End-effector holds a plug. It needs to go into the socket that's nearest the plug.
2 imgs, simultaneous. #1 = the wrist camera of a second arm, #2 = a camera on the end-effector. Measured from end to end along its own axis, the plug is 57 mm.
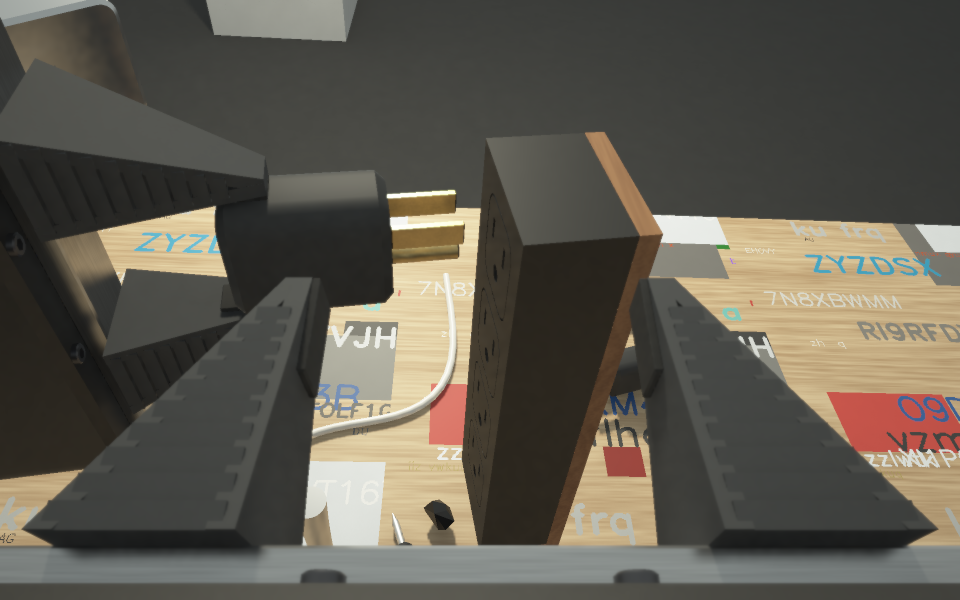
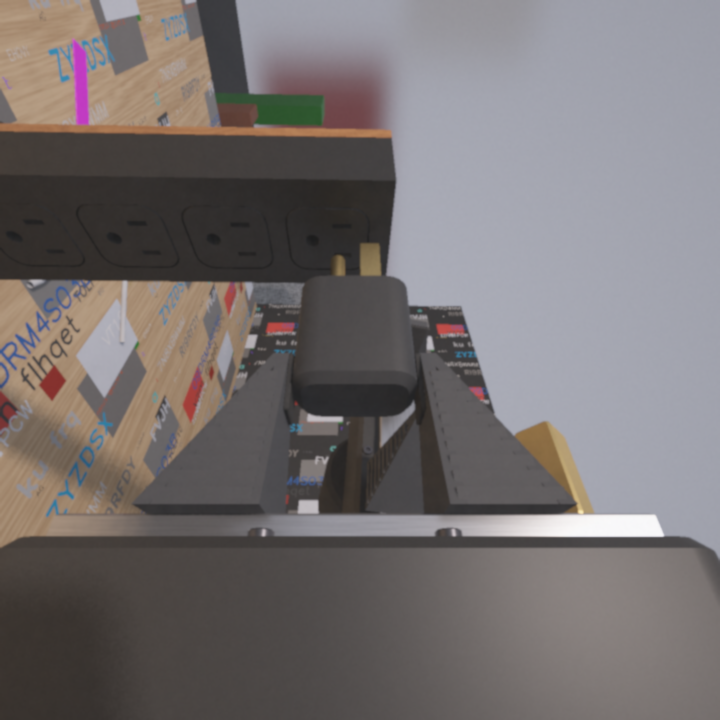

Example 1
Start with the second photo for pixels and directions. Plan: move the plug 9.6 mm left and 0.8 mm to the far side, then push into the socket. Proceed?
Yes. It's already straight, so go ahead.
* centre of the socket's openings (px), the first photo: (496, 257)
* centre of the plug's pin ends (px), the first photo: (459, 232)
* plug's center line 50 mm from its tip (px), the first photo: (259, 247)
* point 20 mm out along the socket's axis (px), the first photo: (423, 263)
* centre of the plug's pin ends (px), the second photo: (354, 259)
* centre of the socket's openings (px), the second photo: (328, 241)
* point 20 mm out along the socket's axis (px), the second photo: (326, 278)
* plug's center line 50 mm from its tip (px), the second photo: (354, 378)
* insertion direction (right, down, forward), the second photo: [0.00, -0.82, 0.57]
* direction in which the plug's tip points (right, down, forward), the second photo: [0.00, -0.82, 0.57]
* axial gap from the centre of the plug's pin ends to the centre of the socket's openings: 10.7 mm
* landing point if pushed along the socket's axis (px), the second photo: (354, 240)
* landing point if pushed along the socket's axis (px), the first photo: (499, 229)
